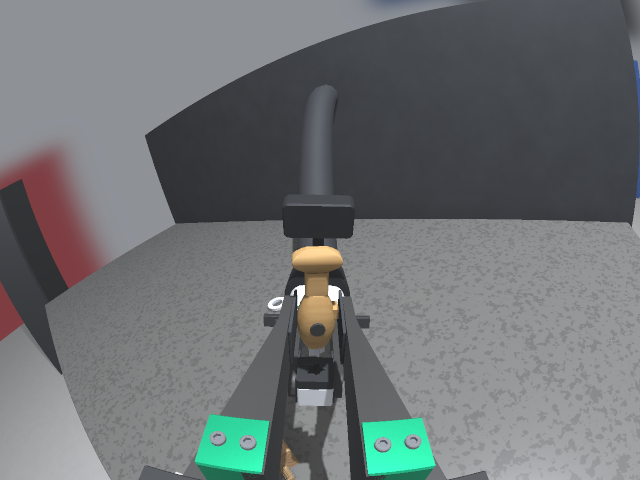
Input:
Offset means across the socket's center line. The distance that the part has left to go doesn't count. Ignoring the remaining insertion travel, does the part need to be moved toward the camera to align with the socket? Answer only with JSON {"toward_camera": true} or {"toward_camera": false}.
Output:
{"toward_camera": true}
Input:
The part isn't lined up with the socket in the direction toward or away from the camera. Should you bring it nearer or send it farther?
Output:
Nearer
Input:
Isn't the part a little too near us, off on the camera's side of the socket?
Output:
No
